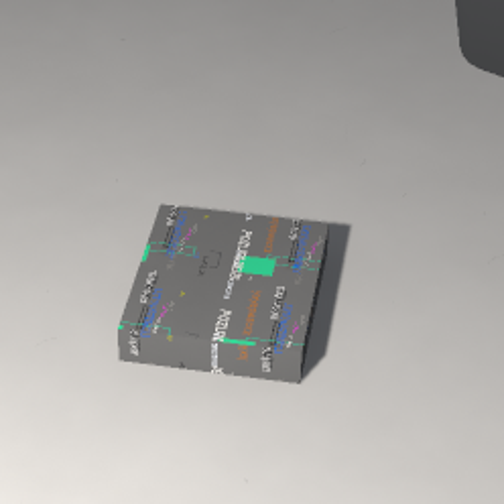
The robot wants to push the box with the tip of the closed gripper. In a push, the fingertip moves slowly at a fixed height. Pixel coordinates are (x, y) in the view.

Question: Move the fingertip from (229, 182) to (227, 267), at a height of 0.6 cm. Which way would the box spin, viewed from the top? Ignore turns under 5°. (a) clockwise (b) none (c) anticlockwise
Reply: b
